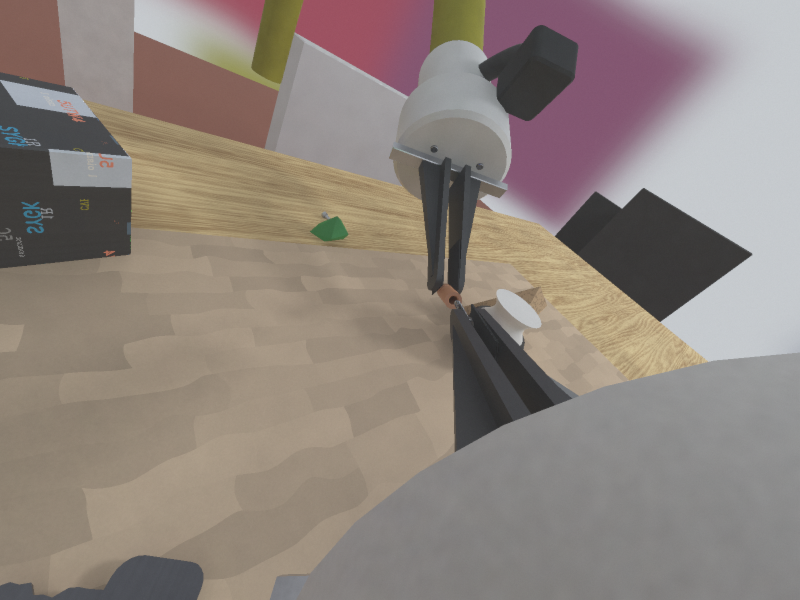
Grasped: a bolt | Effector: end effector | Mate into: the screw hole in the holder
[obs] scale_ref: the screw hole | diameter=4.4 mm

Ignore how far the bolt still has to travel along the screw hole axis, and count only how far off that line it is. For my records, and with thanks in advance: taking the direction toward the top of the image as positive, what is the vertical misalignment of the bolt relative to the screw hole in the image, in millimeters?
+1 mm
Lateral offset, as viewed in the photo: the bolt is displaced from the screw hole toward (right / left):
Left
